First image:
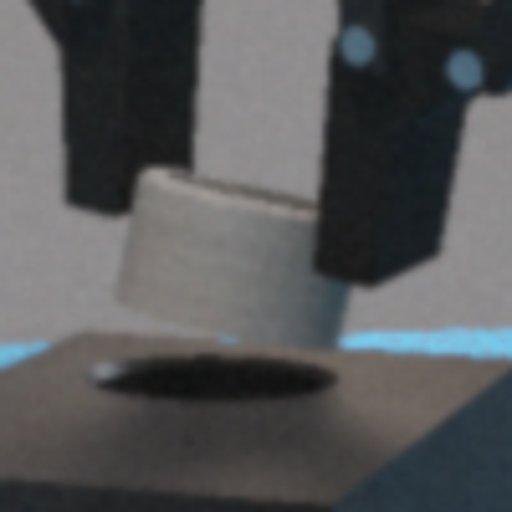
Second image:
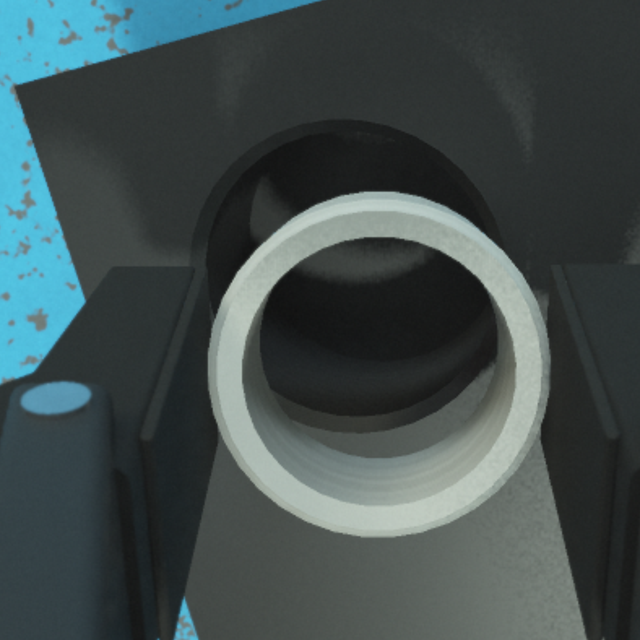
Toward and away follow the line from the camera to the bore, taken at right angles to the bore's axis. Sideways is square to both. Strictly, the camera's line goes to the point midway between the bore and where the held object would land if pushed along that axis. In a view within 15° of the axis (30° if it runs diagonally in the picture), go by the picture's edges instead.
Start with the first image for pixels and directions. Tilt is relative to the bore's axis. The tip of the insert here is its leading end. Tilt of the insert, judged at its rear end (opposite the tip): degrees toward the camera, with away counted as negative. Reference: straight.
-2°
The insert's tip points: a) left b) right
a
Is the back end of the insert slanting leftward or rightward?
It slants rightward.
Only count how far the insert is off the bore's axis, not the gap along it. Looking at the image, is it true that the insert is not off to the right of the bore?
No
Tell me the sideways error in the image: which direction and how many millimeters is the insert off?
Right, 1.9 mm
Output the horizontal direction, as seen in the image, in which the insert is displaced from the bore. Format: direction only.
right
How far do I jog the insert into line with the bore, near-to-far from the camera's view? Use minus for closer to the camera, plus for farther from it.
+5.9 mm
